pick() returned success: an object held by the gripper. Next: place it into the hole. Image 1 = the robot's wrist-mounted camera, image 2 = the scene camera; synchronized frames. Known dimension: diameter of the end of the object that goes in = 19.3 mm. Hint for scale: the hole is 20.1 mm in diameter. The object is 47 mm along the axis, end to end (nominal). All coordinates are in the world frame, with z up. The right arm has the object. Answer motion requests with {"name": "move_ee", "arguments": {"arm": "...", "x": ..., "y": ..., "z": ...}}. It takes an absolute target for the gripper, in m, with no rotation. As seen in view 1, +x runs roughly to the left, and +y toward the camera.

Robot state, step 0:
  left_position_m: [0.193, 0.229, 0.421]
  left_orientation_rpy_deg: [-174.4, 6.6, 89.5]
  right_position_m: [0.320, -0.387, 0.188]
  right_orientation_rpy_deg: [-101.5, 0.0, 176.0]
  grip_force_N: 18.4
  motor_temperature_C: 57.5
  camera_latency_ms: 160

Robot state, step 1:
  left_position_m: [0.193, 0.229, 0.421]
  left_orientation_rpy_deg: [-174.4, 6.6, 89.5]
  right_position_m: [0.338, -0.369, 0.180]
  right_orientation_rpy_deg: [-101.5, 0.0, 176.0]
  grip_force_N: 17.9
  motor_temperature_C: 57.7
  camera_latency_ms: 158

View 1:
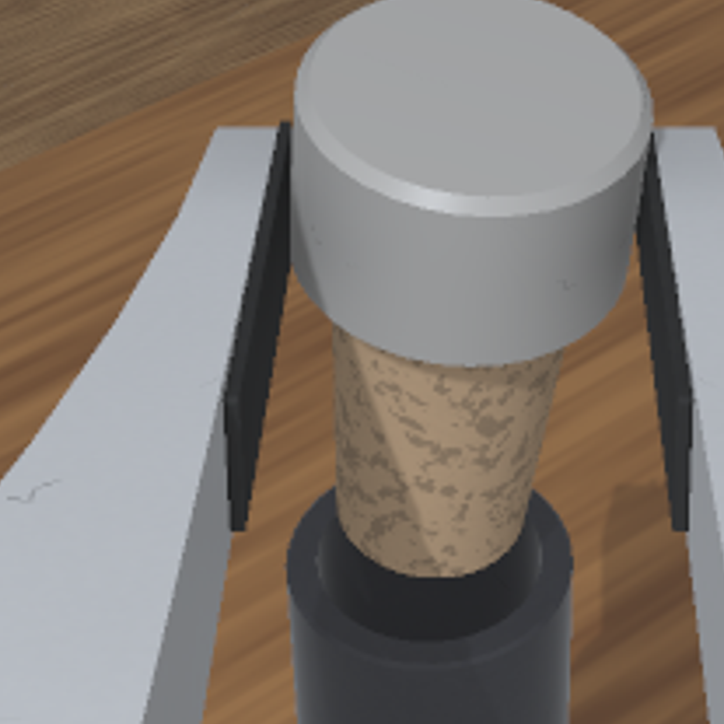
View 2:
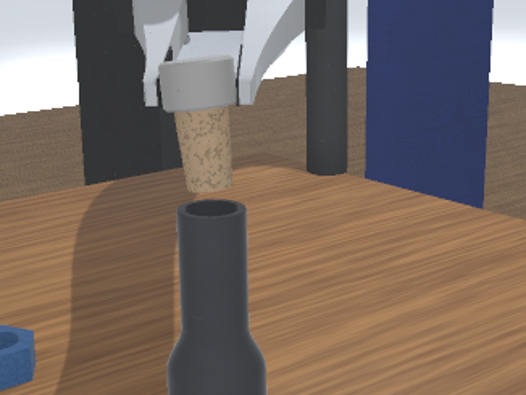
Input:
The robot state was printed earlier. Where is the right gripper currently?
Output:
[0.338, -0.369, 0.180]
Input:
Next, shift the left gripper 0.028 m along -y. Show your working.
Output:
Now at [0.193, 0.229, 0.421]
Move by [0.000, -0.028, 0.000]
x: 0.193 + 0.000 = 0.193
y: 0.229 - 0.028 = 0.201
z: 0.421 + 0.000 = 0.421
Answer: {"name": "move_ee", "arguments": {"arm": "left", "x": 0.193, "y": 0.201, "z": 0.421}}
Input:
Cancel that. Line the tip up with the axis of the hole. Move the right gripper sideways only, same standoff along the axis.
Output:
{"name": "move_ee", "arguments": {"arm": "right", "x": 0.338, "y": -0.370, "z": 0.180}}
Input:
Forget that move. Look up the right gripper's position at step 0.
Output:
[0.320, -0.387, 0.188]
